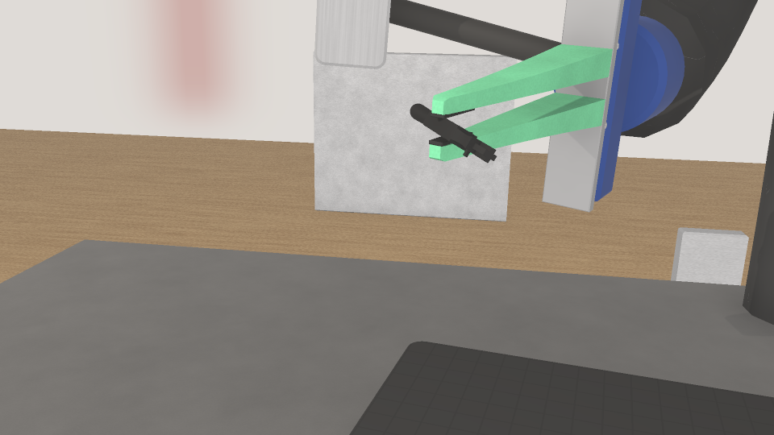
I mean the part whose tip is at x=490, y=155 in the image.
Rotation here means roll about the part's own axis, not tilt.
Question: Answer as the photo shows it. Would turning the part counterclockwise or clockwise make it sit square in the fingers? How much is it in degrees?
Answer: counterclockwise, 30°
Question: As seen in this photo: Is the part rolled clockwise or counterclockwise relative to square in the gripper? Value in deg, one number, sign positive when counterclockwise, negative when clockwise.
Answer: -30
